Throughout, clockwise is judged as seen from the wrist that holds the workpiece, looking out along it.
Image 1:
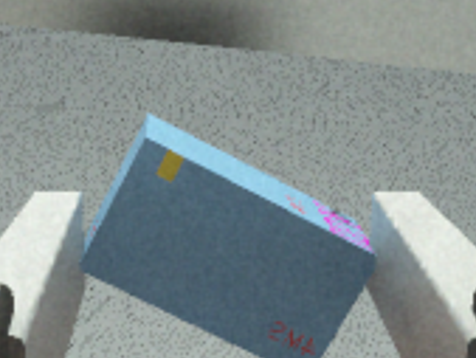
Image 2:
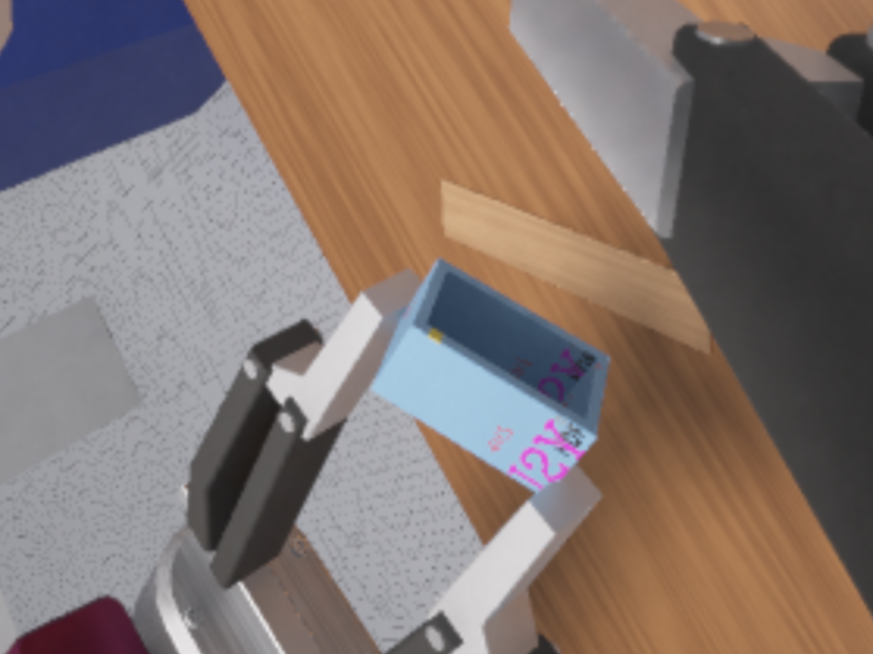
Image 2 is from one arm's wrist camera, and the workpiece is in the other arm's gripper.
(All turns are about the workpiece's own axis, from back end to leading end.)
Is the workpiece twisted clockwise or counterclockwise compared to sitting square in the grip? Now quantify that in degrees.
clockwise, 27.8 degrees
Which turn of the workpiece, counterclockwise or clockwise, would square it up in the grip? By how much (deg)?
counterclockwise, 27.8 degrees
